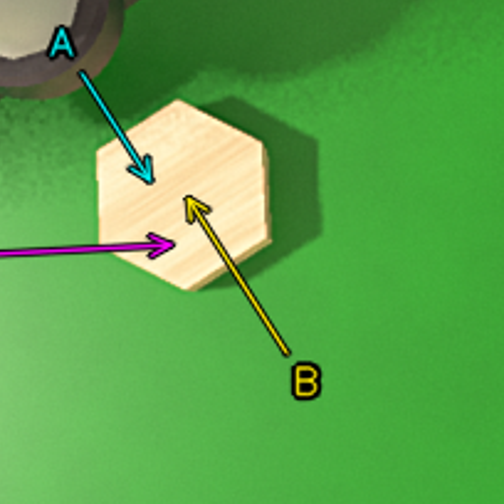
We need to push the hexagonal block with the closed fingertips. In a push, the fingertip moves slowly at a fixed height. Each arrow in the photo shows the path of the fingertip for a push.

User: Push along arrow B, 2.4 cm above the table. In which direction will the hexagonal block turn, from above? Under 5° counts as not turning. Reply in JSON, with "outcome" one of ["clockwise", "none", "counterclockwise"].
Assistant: {"outcome": "none"}
